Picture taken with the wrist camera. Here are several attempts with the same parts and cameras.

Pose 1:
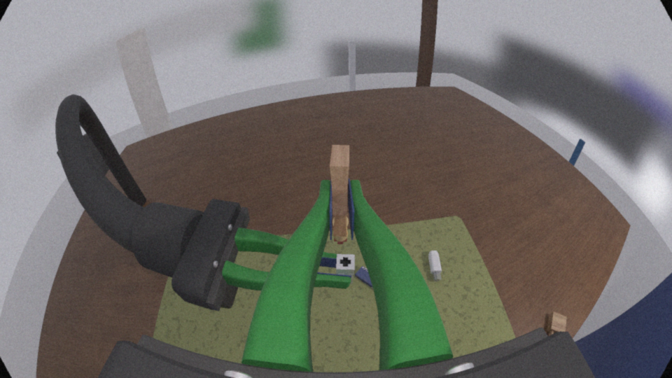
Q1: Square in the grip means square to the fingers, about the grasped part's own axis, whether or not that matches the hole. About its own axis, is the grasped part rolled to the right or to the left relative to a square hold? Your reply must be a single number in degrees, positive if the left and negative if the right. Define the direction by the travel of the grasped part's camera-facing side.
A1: 3
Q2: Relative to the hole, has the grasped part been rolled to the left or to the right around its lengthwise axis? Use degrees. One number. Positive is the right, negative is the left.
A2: 0
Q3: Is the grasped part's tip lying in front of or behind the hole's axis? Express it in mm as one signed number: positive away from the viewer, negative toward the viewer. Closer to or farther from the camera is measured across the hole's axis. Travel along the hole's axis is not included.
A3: -1.8
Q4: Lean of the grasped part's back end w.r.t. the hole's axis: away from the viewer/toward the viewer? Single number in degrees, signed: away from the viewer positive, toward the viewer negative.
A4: -1
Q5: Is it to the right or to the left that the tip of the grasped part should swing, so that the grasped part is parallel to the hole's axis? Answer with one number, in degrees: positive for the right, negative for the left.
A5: -1

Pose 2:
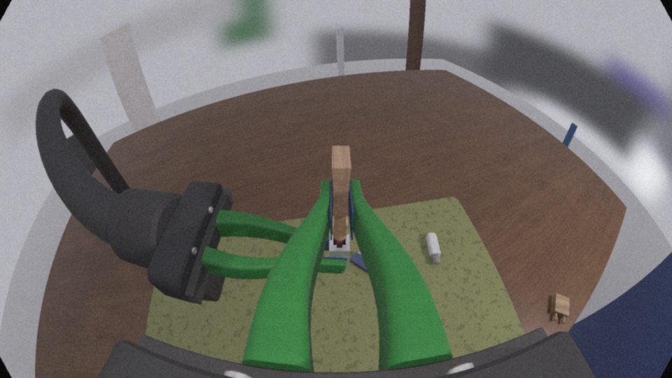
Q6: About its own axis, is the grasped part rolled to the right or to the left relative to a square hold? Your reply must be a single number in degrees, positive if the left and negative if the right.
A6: 0
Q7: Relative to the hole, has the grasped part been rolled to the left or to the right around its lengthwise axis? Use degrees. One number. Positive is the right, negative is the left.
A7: 0
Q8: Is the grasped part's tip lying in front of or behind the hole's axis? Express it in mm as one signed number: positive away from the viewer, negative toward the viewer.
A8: 0.0
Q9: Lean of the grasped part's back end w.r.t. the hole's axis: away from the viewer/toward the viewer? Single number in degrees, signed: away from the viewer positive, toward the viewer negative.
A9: 0
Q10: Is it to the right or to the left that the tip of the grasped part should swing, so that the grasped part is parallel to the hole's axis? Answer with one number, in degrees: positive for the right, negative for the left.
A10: 0

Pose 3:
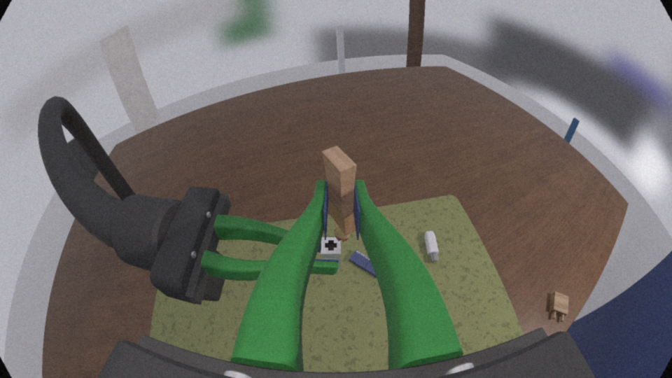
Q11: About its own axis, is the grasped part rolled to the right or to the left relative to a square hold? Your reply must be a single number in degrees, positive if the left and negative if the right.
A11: -30
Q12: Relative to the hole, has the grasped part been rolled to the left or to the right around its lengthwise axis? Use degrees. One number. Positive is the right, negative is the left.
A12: 30
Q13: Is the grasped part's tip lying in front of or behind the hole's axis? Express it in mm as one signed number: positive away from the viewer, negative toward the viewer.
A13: -0.5
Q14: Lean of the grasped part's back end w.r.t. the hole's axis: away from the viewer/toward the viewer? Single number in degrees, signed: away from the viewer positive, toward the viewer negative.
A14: -1
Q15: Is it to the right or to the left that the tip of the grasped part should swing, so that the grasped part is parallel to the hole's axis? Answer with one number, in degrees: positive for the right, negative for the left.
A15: -2

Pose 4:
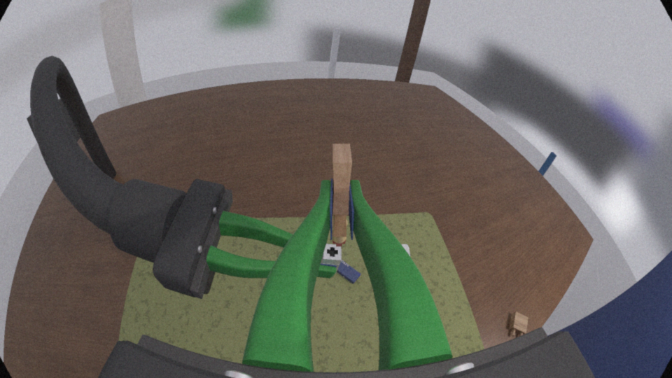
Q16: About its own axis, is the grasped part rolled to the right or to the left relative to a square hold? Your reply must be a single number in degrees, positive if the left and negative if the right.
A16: 0
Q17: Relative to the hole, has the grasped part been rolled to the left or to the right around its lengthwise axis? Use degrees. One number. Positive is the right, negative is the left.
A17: 0
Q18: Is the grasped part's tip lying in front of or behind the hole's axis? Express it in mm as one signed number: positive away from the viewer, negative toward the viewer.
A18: -8.6
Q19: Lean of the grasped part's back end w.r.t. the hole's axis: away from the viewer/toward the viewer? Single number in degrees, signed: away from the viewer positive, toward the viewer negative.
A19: 3
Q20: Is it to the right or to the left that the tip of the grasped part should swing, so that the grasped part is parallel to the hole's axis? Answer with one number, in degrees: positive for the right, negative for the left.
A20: -10

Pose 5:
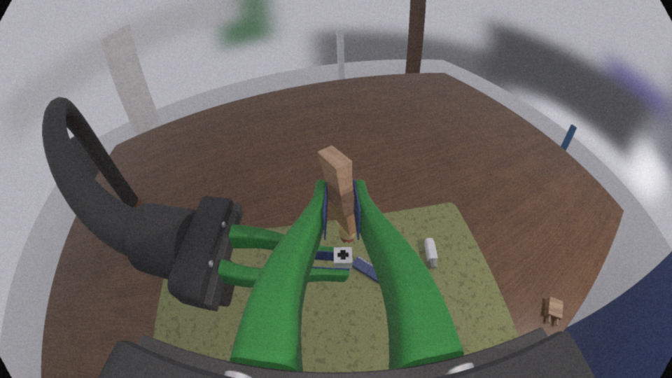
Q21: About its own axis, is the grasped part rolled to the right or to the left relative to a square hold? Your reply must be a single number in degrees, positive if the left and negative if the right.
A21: -32
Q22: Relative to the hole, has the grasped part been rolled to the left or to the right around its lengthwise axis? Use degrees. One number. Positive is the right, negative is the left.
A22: 32
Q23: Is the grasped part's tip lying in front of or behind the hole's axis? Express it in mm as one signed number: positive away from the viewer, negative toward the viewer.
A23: -2.0
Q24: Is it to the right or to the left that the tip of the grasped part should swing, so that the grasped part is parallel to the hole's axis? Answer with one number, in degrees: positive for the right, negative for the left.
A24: -7

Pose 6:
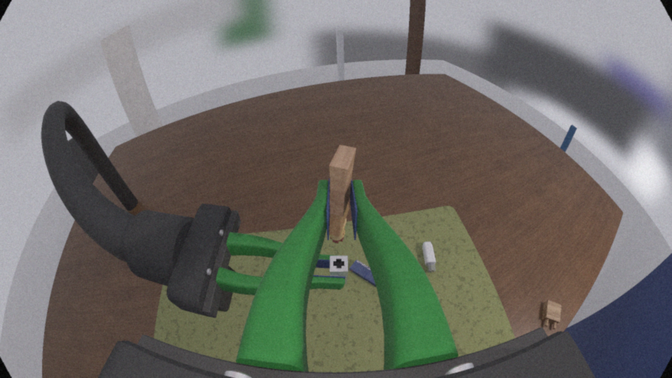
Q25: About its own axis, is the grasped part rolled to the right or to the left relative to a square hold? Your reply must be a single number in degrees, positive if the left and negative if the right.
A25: 16
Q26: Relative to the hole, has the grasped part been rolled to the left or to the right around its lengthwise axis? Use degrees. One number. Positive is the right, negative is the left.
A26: -16
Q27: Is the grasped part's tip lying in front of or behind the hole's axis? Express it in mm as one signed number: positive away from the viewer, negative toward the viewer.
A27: 2.2
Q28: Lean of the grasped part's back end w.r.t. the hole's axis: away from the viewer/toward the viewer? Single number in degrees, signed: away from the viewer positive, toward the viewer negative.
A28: 0
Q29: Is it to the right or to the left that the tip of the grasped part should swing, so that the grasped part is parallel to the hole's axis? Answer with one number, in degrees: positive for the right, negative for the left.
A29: 2

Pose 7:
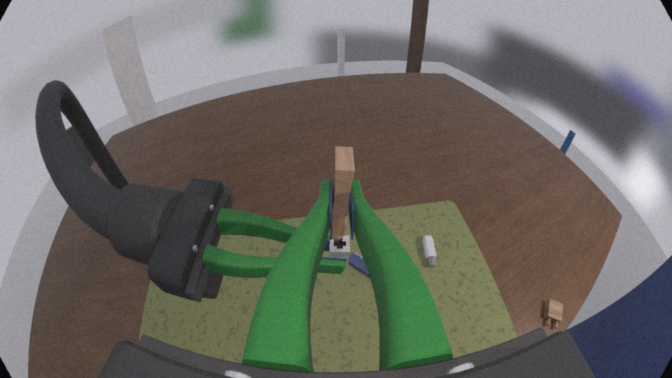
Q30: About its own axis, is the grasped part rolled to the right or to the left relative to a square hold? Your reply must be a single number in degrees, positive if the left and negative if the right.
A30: 0
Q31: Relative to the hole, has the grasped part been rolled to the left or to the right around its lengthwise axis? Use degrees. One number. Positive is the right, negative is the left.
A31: 1
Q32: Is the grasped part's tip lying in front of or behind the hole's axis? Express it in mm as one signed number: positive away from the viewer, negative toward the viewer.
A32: 0.2
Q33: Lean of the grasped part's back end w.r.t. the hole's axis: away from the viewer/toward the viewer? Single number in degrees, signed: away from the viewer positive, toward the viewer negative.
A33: -2
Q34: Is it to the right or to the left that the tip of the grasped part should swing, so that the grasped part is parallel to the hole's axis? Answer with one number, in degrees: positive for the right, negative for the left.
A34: 1

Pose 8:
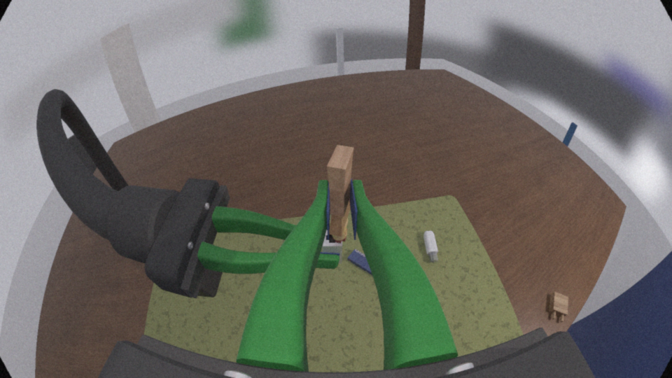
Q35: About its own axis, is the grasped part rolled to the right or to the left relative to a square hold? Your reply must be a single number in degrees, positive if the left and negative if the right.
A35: 15
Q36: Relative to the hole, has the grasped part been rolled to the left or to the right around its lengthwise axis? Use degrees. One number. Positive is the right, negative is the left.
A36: -15
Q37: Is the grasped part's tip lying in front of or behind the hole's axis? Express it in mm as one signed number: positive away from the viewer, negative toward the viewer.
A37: -3.5
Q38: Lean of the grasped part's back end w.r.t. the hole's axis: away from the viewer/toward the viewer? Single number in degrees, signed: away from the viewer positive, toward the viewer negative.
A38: 0
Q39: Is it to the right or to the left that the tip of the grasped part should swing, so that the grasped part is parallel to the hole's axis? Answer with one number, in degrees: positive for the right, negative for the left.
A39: 0
